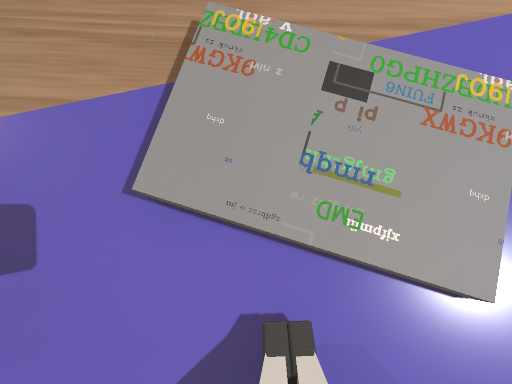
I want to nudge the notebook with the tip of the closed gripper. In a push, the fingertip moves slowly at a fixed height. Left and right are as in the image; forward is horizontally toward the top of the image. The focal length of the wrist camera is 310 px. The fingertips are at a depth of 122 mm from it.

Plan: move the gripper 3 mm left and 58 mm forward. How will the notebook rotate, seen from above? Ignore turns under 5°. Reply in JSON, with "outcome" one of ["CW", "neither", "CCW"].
{"outcome": "CW"}

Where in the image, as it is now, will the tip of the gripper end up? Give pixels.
(277, 188)

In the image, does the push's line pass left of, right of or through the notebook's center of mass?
Left of it

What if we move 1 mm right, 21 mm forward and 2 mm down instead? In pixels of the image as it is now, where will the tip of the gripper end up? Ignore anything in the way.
(286, 277)

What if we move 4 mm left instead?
(275, 332)

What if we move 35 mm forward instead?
(284, 241)

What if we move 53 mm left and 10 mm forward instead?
(155, 304)
